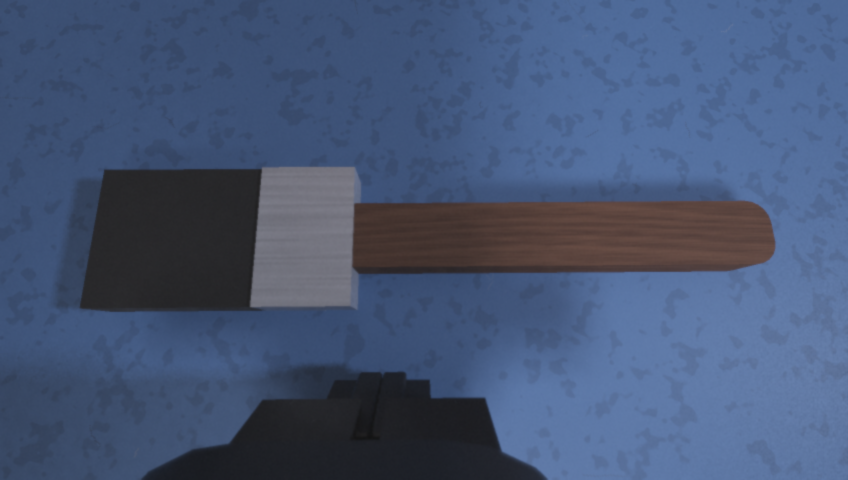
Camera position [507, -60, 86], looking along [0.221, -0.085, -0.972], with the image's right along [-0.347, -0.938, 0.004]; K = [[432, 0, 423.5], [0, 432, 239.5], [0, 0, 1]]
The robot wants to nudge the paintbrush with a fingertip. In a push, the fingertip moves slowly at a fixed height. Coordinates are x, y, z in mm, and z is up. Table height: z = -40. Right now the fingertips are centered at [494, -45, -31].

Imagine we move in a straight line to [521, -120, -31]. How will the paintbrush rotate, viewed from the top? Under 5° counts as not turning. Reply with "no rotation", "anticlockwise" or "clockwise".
anticlockwise
